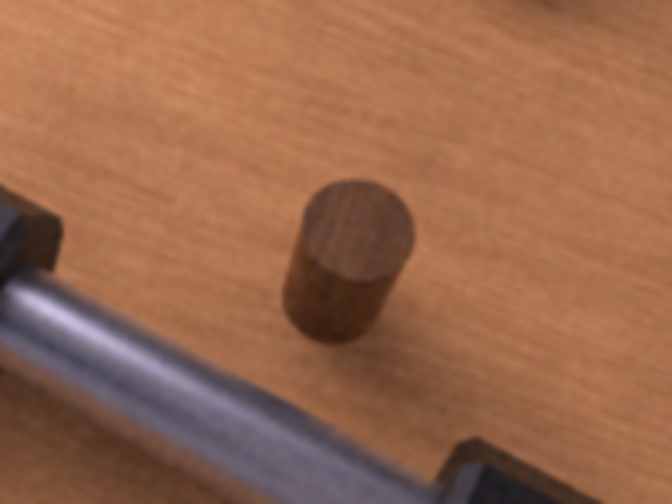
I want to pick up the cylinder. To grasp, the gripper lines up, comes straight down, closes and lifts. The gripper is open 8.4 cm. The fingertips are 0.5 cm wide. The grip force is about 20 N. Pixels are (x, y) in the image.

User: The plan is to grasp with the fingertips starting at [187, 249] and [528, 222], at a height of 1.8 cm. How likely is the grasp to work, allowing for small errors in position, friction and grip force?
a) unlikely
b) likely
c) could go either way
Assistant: c
